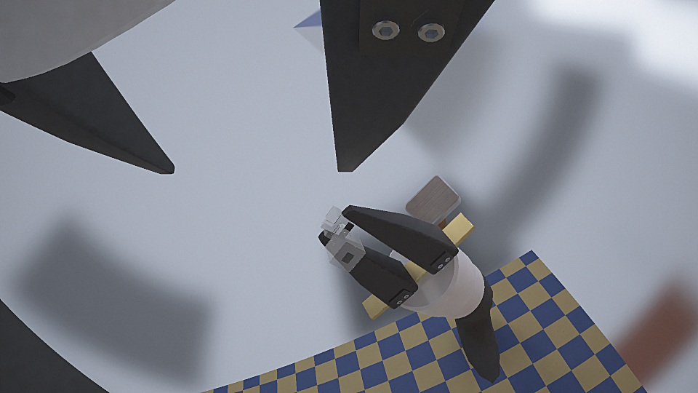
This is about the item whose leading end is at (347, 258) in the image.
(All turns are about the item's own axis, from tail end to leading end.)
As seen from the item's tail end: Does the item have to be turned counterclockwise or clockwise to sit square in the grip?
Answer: Counterclockwise

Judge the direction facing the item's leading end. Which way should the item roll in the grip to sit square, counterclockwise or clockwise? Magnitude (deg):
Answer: 8° clockwise

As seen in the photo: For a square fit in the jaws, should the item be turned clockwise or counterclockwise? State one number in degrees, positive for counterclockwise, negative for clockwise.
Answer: -8
